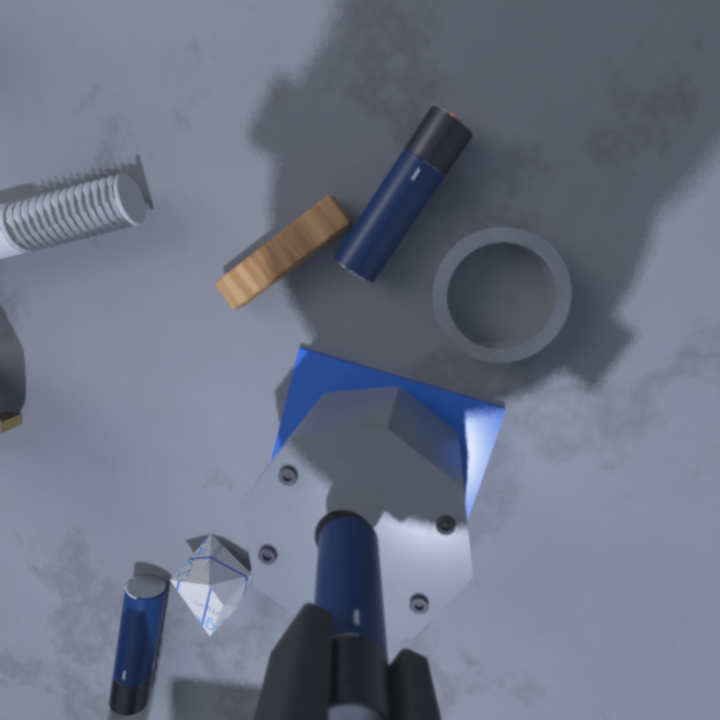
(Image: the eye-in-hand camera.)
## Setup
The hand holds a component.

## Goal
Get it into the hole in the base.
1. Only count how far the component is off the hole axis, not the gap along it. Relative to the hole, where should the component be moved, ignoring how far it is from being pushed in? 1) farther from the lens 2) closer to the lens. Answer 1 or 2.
1
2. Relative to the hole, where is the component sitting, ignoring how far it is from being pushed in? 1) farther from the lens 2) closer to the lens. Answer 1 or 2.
2
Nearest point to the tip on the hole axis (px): x=337, y=558
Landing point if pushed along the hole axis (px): x=354, y=521
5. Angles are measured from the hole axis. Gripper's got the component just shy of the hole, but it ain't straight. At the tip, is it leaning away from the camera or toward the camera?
Toward
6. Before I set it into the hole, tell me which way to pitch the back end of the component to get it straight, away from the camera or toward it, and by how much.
Toward the camera by 3.7°
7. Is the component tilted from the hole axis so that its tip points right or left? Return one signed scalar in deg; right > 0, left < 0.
-10.1
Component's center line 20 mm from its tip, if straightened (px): x=333, y=591
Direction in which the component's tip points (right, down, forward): [-0.02, -0.31, 0.95]
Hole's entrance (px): x=344, y=537
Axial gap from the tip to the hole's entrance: 10 mm
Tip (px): x=348, y=541
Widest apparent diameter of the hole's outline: 61 px
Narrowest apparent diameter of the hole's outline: 54 px
